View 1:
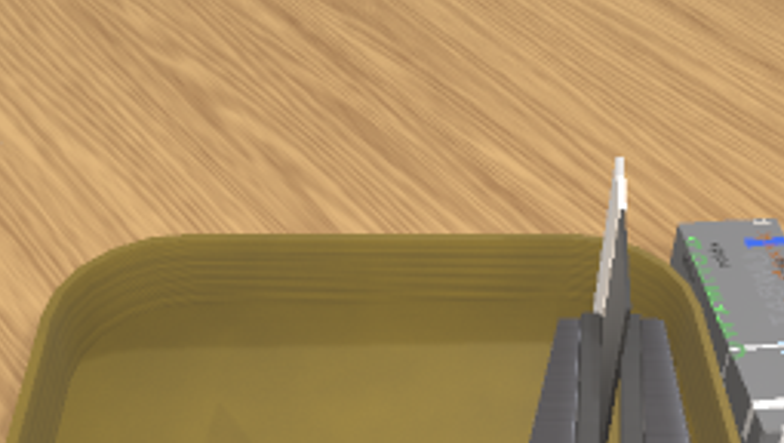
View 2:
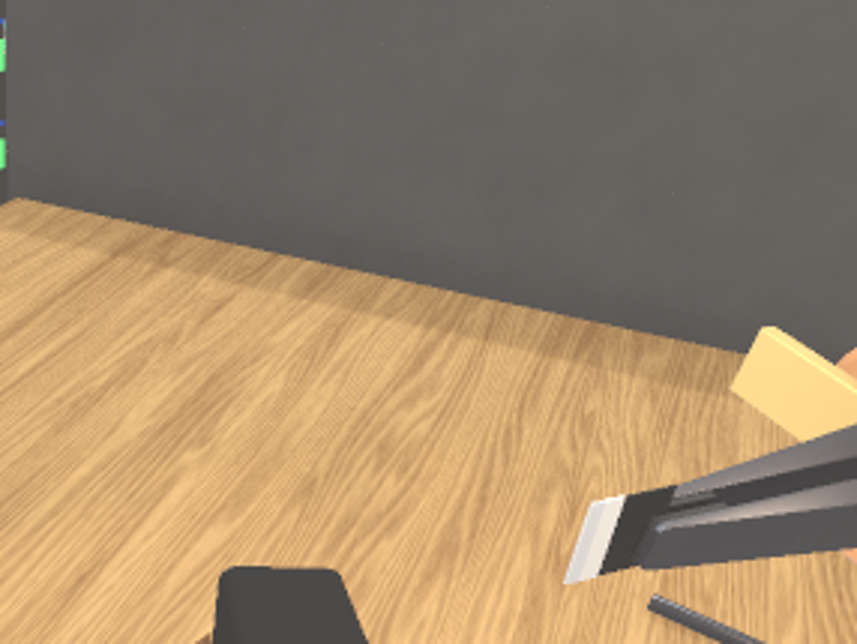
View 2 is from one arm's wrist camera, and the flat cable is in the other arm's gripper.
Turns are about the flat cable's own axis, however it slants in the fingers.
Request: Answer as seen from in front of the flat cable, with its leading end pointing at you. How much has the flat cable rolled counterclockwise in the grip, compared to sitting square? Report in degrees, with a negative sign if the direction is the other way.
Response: 6

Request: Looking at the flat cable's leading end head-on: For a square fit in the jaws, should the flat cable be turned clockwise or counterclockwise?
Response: Clockwise

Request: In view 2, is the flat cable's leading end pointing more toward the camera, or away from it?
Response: Toward
